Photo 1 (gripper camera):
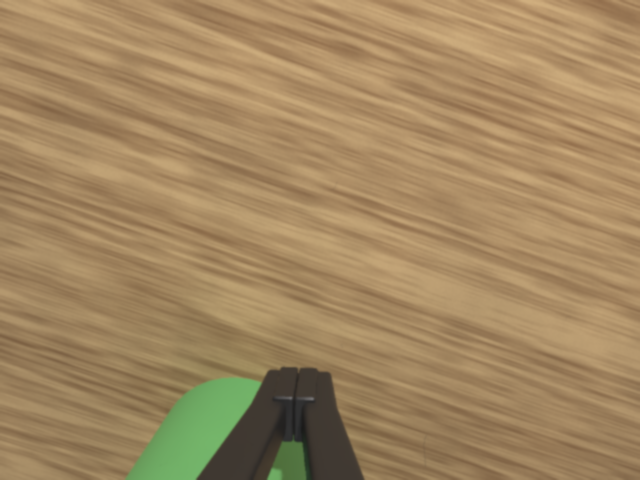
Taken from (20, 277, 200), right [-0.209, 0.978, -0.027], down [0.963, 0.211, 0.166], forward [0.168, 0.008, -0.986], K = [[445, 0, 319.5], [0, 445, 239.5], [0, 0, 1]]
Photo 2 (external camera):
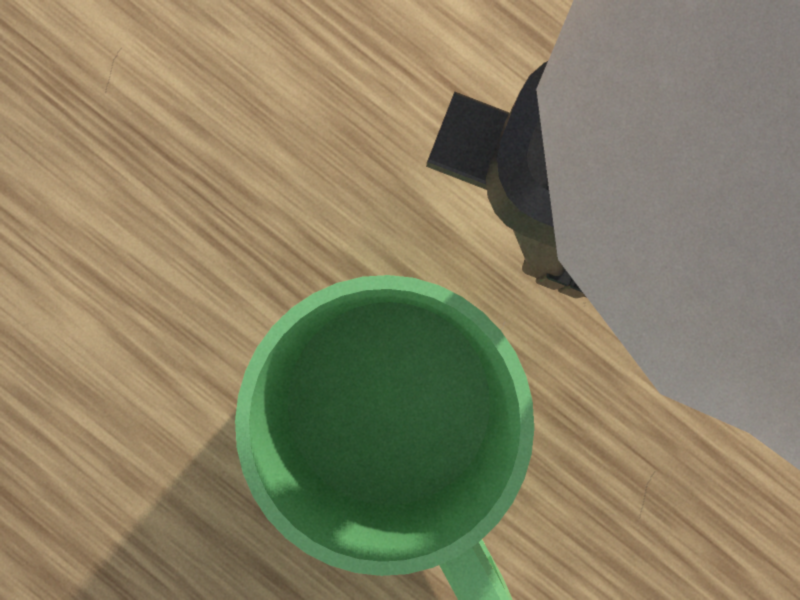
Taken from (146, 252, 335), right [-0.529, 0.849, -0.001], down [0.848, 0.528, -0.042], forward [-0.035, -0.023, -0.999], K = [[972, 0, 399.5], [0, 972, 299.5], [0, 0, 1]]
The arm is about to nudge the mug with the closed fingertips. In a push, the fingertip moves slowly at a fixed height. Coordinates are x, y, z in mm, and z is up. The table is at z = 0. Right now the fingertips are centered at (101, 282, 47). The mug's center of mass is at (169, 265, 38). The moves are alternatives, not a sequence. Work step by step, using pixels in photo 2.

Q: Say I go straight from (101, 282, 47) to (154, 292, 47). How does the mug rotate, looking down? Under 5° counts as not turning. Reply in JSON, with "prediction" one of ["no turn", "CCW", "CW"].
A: Center of mass: (397, 428)
Path: (565, 266) to (501, 434)
Looking along the push, its line passes 29 mm left of the center of mass.
Pushing on the left turns it clockwise.
Answer: {"prediction": "CW"}

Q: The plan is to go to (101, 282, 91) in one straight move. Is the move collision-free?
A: Path of the gripper's tip: (565, 266) to (595, 253)
Height above the table: 47 mm to 91 mm
Nothing is in the way.
Answer: Yes.
